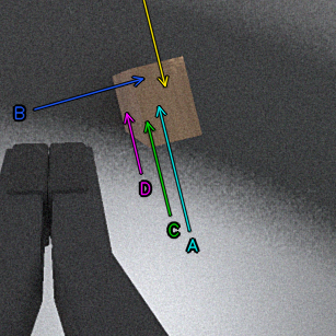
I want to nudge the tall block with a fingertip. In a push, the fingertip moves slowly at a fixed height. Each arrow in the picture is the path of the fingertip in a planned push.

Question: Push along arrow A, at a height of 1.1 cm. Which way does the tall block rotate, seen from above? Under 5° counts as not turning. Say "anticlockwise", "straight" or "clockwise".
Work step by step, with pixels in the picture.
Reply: The push goes from [189, 230] to [159, 106].
In the picture, it goes mostly up.
The center of mass is at [149, 100]. Projected to the push's height, it's at [140, 99].
The push's line passes right of the center of mass.
Pushing up, right of the center of mass, turns it counterclockwise.
Answer: anticlockwise
